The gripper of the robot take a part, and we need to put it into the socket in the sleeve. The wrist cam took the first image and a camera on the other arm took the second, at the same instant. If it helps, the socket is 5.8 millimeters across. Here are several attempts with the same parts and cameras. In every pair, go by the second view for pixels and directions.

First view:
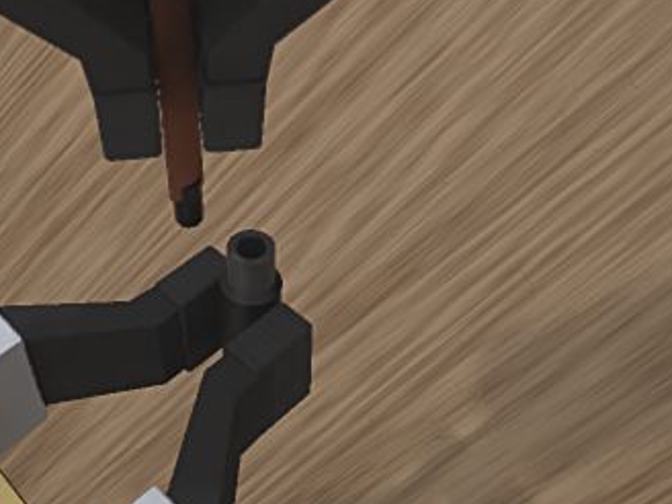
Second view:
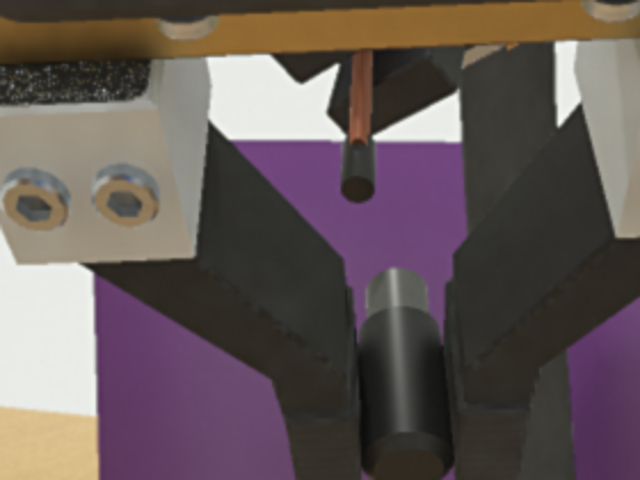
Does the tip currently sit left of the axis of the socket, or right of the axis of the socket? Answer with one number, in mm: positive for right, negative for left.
-5.1
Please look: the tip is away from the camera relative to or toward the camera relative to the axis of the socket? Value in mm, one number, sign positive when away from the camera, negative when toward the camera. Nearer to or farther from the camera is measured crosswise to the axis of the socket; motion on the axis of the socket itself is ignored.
-10.6
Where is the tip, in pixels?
(357, 190)
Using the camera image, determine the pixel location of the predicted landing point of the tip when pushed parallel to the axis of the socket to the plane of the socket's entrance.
(359, 238)

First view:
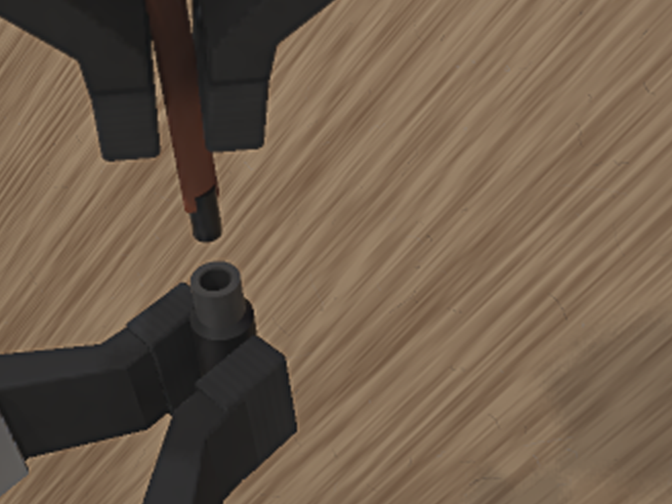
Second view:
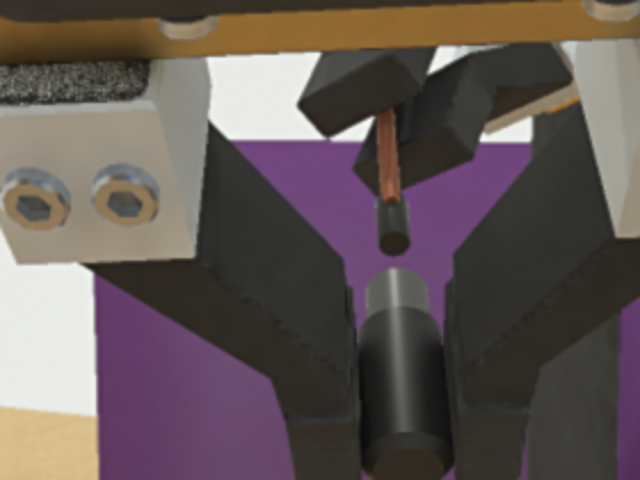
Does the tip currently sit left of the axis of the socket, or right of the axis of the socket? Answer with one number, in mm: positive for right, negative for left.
0.2
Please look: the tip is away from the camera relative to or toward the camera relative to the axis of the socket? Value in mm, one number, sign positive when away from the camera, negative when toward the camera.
0.1
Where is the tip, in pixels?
(394, 244)
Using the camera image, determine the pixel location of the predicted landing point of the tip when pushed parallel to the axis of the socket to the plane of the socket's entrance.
(397, 292)

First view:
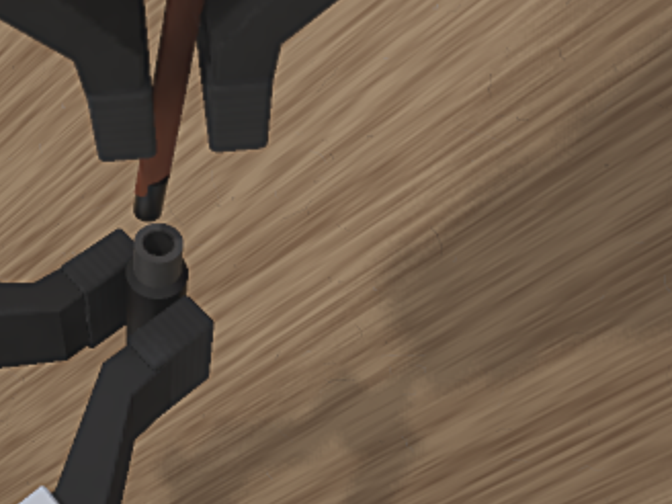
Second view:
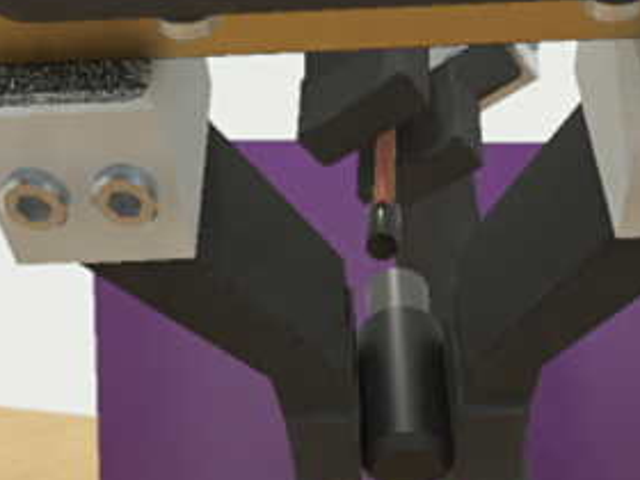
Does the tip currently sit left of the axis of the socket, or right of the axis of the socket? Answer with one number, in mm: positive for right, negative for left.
-1.8
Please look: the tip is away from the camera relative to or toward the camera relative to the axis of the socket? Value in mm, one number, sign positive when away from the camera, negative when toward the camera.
-1.6
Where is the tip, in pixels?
(381, 247)
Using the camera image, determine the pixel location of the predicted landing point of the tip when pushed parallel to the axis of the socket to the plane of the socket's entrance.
(384, 285)
